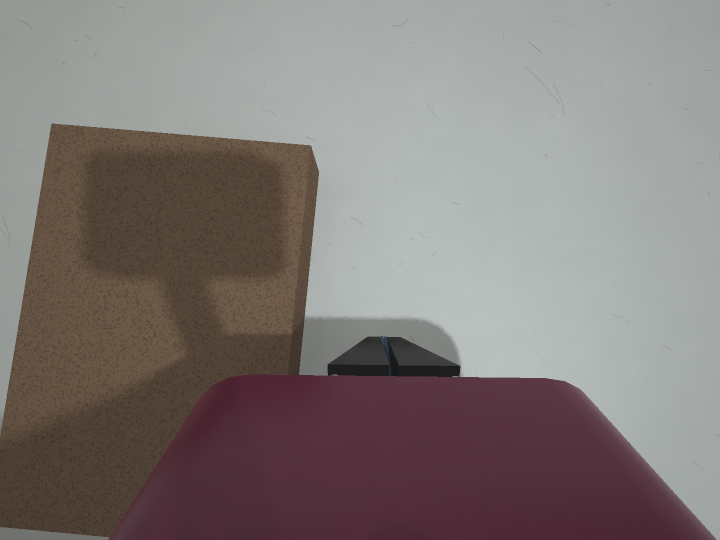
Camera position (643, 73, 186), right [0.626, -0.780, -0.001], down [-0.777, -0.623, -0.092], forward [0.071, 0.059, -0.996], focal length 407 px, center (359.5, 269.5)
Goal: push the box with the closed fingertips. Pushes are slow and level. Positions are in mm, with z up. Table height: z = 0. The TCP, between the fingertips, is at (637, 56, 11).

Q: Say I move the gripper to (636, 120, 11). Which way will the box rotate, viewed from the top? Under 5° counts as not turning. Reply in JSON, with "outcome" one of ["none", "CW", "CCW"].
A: {"outcome": "CCW"}

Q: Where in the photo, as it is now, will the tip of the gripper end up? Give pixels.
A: (266, 252)

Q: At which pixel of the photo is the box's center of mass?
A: (174, 325)

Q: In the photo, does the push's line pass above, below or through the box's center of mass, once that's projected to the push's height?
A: Above it

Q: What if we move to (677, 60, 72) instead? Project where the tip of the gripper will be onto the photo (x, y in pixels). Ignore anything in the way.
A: (471, 240)

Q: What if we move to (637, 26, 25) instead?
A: (446, 395)

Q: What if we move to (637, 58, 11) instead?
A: (379, 340)

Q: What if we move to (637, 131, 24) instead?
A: (239, 228)
